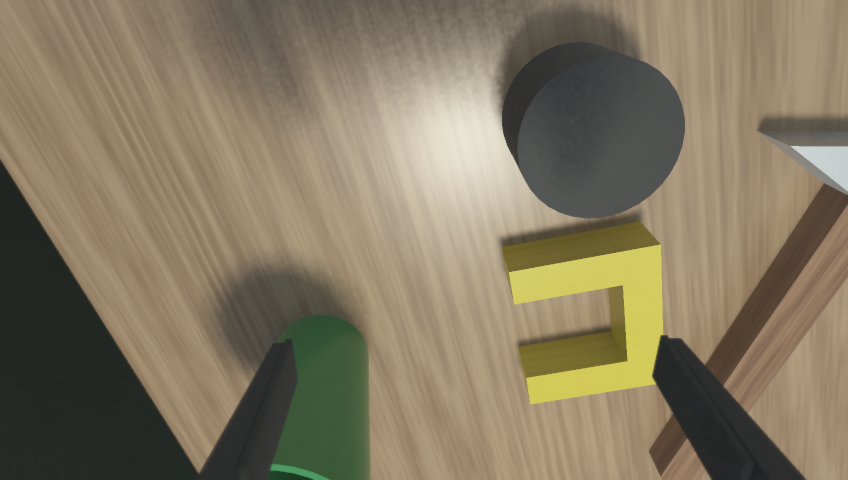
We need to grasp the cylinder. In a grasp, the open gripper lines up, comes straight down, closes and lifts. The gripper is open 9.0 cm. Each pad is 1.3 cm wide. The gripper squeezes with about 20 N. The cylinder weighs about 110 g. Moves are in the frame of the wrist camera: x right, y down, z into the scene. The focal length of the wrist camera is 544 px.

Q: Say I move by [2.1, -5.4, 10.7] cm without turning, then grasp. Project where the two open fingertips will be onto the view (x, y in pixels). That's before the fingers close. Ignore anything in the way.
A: [398, 186] and [600, 183]

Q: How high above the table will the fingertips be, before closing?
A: 0.8 cm

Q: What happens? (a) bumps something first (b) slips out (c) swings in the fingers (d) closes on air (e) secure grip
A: a

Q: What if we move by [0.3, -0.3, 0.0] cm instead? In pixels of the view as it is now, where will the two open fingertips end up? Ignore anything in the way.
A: [308, 347] and [668, 342]

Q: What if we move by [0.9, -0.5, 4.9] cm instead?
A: [356, 314] and [620, 311]
